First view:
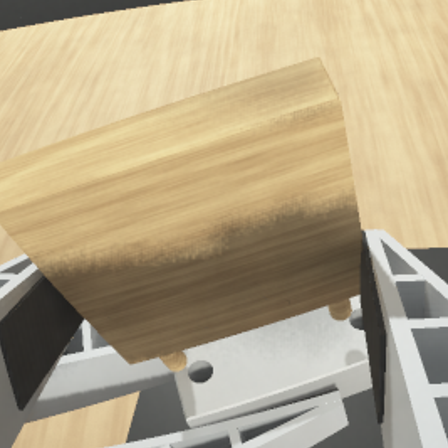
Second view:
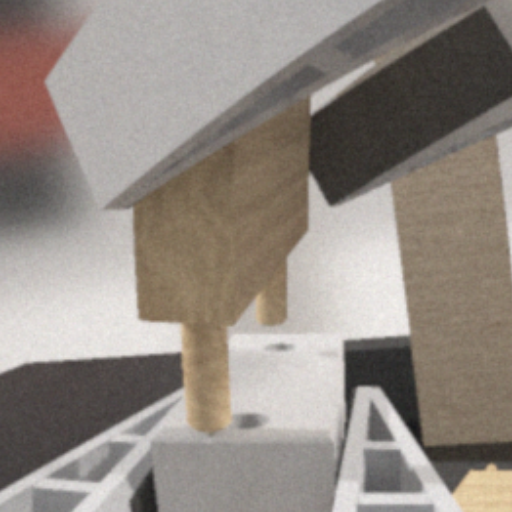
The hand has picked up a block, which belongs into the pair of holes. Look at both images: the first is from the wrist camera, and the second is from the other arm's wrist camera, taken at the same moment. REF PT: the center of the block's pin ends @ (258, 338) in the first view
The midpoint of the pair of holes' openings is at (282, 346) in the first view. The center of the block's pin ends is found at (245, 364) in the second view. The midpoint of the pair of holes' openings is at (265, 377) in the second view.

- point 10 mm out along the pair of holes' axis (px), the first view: (278, 326)
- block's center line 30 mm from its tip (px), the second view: (243, 169)
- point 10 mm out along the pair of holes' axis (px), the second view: (262, 317)
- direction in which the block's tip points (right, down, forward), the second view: [-0.04, 0.96, 0.28]
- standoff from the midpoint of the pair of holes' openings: 3.5 mm
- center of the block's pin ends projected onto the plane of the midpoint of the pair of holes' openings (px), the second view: (247, 386)
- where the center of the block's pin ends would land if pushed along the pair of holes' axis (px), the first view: (260, 344)
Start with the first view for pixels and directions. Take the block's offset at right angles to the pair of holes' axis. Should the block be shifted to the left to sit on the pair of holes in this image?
No
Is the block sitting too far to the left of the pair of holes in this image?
Yes
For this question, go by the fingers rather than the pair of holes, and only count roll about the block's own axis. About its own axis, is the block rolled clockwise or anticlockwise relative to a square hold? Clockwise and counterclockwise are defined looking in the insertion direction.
anticlockwise
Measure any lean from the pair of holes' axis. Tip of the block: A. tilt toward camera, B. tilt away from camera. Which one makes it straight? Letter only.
A
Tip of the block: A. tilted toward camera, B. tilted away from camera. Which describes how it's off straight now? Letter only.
B
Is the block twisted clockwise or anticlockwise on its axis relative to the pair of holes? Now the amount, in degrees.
clockwise, 4.1°
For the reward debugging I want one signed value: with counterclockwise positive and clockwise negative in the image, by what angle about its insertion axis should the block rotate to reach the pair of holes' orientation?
4.1°
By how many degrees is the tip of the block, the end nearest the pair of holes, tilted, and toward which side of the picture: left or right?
6.2° to the right
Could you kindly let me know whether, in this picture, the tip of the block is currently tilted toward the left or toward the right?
The tip is tilted toward the right.
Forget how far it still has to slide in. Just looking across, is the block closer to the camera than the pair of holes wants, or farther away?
farther away
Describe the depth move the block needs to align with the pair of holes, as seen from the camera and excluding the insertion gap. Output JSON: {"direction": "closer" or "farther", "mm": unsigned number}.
{"direction": "closer", "mm": 1.8}
